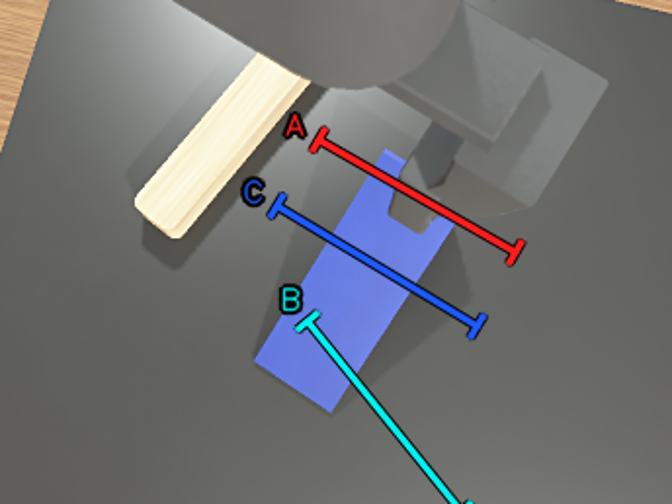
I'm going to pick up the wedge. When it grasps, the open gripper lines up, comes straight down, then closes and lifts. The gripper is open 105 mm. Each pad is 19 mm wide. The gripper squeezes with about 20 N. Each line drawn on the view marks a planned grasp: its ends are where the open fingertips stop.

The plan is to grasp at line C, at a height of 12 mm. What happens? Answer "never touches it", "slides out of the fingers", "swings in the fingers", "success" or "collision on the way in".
success
